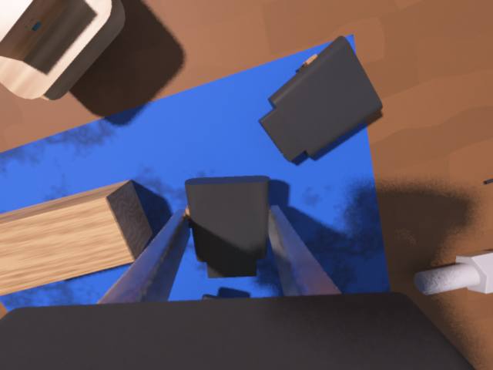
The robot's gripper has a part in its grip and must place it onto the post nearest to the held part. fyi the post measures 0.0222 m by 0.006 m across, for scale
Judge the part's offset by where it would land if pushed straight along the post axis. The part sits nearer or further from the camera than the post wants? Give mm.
Nearer, 4.4 mm.
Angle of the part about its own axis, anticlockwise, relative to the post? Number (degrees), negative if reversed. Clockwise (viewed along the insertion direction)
-2
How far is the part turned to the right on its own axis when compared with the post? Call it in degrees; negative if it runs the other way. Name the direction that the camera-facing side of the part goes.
-2
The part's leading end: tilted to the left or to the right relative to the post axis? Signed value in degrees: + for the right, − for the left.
18
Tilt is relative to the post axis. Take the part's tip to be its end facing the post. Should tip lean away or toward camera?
toward
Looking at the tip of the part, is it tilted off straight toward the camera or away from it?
Away
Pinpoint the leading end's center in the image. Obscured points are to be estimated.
(232, 271)
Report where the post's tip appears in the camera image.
(219, 298)
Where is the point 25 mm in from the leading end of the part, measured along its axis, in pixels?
(230, 233)
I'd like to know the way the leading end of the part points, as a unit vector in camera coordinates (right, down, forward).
[0.03, 0.95, 0.32]
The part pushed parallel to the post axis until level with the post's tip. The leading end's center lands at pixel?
(221, 304)
